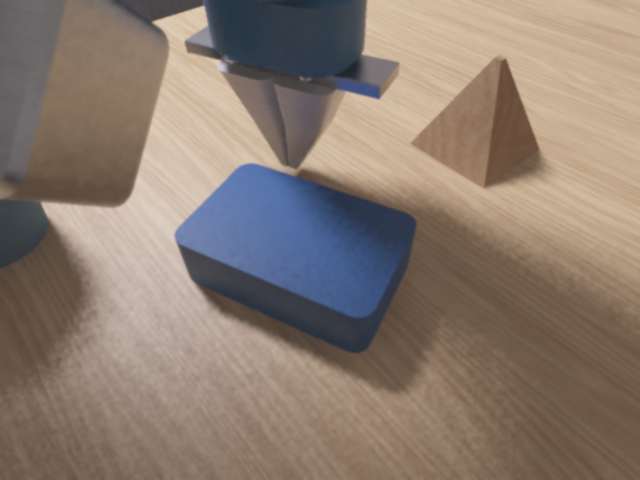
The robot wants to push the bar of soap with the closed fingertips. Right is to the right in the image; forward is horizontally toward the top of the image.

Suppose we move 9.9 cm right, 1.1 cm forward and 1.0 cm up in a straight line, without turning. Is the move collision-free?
No.
